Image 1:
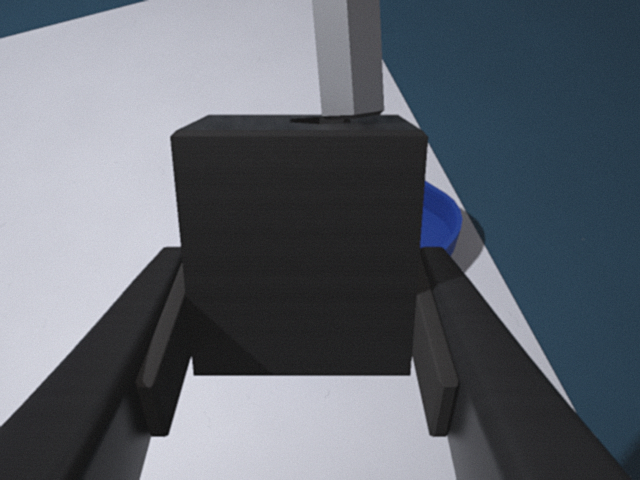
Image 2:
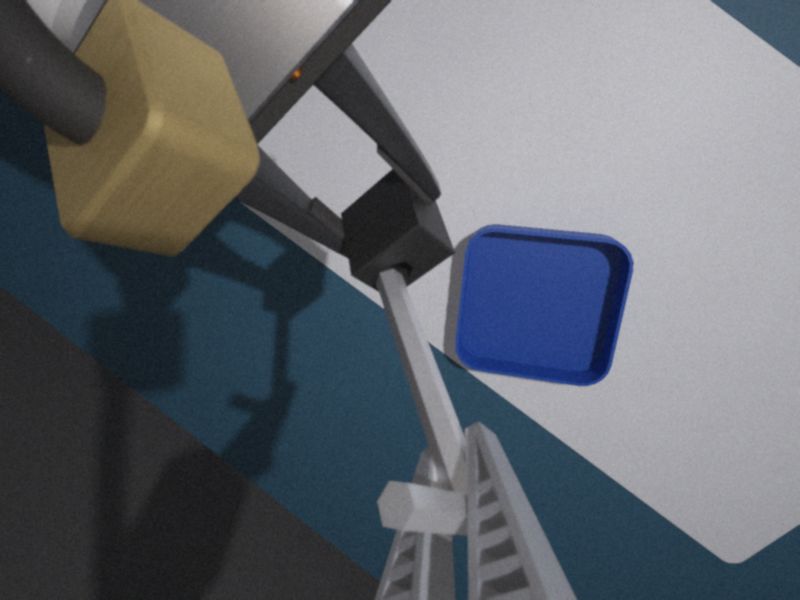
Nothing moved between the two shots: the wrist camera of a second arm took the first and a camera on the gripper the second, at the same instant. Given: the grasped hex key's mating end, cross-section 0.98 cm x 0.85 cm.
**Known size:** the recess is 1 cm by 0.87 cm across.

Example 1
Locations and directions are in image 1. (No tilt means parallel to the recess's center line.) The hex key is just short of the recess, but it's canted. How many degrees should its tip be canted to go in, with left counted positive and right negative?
+5°

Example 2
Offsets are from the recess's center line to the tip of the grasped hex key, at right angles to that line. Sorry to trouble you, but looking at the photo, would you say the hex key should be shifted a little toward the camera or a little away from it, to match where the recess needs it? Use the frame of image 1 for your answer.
away

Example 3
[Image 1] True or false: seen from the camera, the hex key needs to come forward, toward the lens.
False

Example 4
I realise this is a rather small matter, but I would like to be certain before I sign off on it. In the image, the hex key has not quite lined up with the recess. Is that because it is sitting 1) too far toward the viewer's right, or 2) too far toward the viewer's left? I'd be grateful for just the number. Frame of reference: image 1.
1

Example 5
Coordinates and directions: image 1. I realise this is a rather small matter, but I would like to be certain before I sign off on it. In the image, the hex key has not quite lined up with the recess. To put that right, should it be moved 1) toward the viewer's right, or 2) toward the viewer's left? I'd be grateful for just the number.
2

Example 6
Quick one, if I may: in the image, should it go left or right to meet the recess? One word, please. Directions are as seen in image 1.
left
